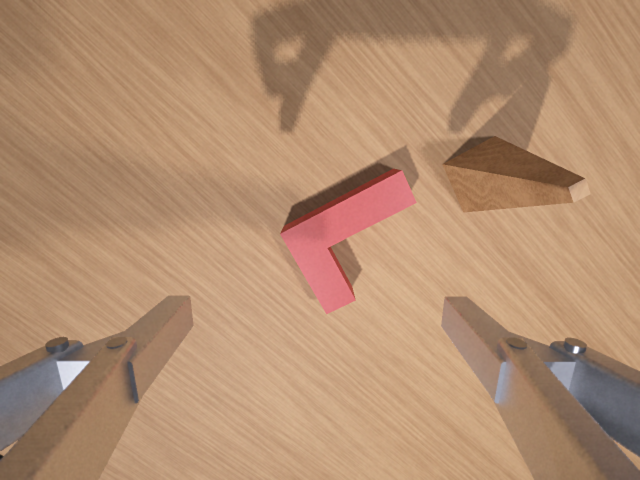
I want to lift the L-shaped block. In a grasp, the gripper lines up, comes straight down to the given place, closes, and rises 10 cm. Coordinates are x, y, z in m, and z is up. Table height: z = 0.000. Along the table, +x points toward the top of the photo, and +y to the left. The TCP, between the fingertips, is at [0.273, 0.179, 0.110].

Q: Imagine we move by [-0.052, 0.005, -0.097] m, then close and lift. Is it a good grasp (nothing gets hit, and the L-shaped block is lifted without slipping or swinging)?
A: No

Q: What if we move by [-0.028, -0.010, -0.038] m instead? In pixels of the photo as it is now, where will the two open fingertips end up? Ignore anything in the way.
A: [247, 325] and [429, 325]

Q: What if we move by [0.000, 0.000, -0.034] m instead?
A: [220, 275] and [415, 276]
